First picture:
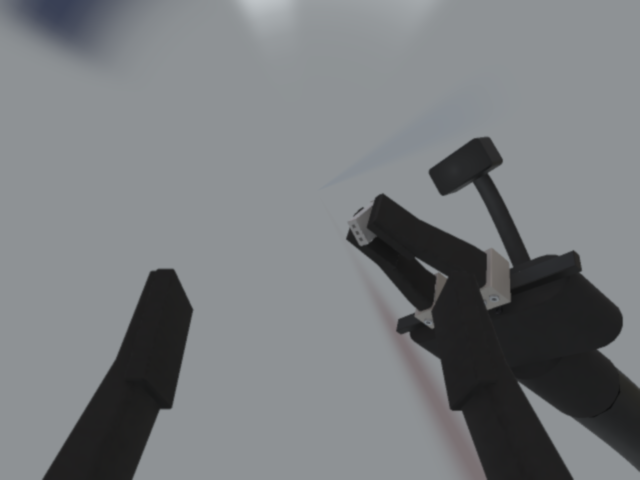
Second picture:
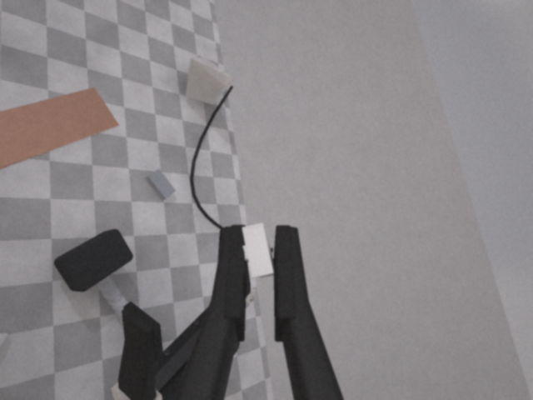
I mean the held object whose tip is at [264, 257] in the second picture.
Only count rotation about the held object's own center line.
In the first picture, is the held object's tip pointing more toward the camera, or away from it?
Toward

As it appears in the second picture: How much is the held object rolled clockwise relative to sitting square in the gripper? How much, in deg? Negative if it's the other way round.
-12

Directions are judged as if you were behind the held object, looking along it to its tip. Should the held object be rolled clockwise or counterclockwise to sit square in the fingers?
Clockwise
